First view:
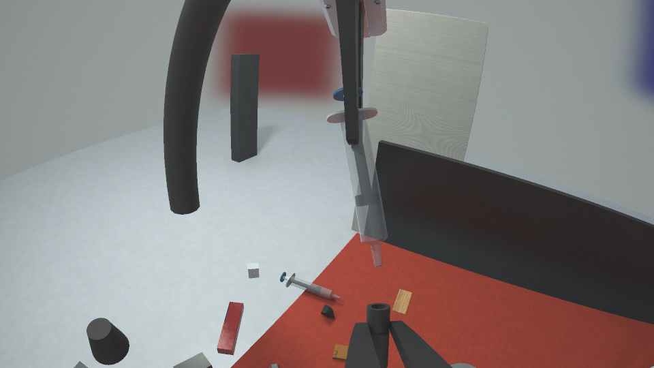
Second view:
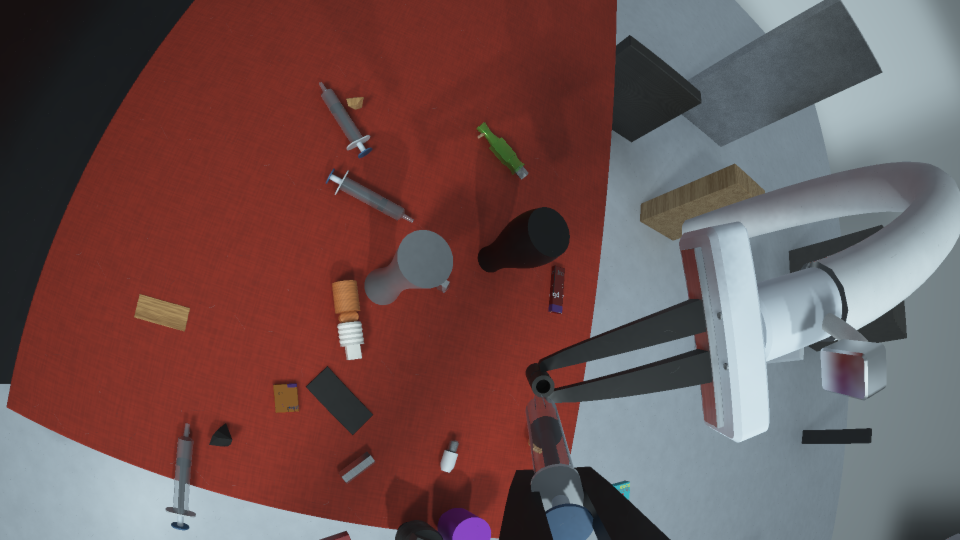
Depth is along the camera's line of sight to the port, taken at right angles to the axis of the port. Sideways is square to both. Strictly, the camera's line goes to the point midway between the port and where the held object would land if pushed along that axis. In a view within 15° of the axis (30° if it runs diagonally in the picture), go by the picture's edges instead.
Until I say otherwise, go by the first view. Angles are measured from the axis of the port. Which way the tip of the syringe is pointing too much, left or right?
It points too much to the right.

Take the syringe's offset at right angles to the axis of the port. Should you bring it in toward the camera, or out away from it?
In toward the camera

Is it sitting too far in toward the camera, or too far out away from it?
Too far out away from it

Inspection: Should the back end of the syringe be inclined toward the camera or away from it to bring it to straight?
The back end should be inclined 2.0° toward the camera.

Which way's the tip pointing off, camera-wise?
Toward the camera.

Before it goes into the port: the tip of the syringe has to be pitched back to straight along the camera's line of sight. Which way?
Away from the lens
